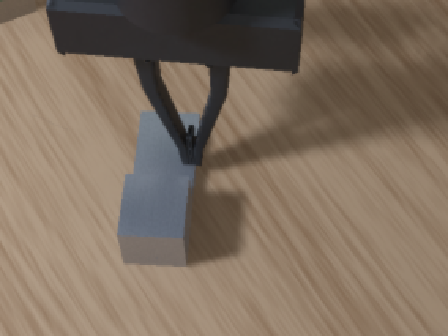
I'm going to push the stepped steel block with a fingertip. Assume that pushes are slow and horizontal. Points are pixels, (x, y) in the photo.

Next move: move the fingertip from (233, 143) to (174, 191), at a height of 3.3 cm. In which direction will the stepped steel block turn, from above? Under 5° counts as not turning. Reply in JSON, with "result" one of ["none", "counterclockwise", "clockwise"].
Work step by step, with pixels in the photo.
In the photo, it goes mostly left.
The center of mass is at (159, 201). Projected to the push's height, it's at (156, 186).
The push's line passes below the center of mass.
Pushing left, below the center of mass, turns it clockwise.
Answer: {"result": "clockwise"}
